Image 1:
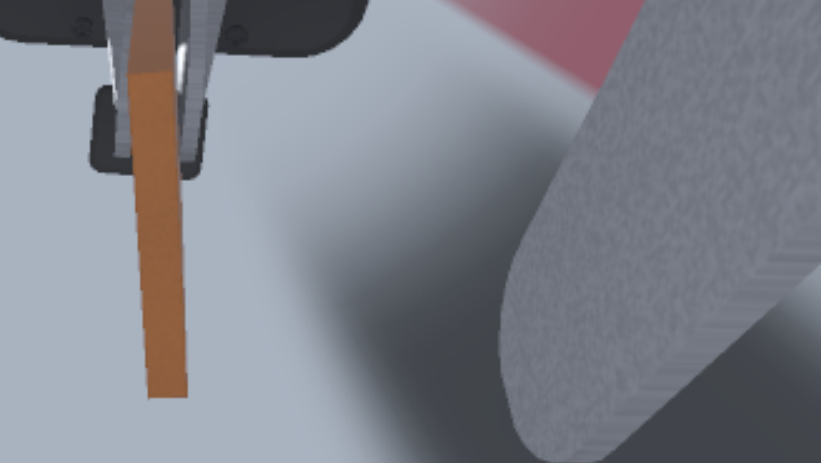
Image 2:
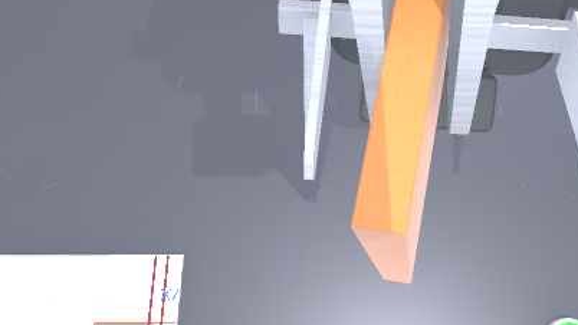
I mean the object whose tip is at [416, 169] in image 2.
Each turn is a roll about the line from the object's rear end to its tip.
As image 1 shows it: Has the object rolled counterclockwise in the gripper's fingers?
Yes
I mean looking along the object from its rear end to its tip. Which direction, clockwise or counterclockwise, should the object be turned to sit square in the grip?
Counterclockwise
